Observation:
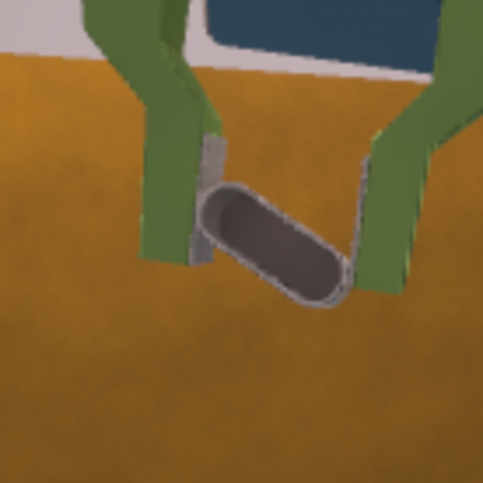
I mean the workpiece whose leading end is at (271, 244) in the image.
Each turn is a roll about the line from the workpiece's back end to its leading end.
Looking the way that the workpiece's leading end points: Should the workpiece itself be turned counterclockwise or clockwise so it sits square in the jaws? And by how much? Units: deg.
27 degrees clockwise
